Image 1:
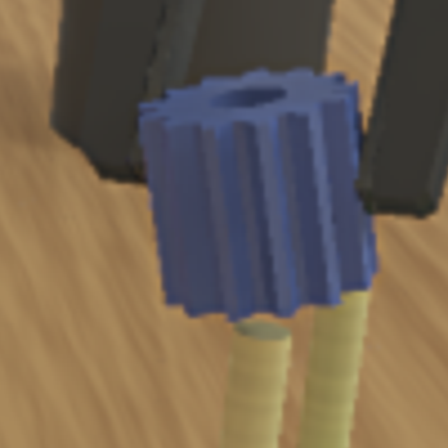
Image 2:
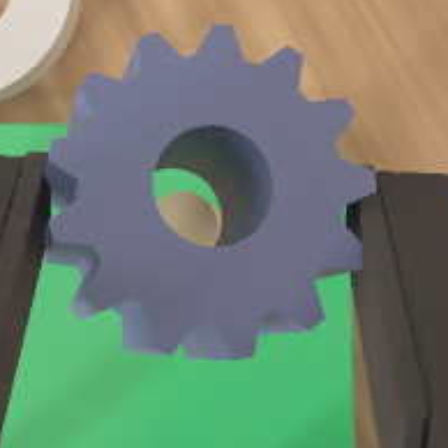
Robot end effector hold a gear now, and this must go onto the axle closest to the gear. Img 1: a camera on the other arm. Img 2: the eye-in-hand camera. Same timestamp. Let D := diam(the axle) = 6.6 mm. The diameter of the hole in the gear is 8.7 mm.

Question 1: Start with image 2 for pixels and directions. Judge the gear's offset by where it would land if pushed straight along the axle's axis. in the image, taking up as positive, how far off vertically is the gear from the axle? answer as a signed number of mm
+0.6 mm
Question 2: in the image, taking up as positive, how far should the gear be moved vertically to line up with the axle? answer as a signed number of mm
-0.6 mm
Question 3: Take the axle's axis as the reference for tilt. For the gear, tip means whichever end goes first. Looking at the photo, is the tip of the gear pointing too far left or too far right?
It's pointing too far left.
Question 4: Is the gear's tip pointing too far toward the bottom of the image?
Yes
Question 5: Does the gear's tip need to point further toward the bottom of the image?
No
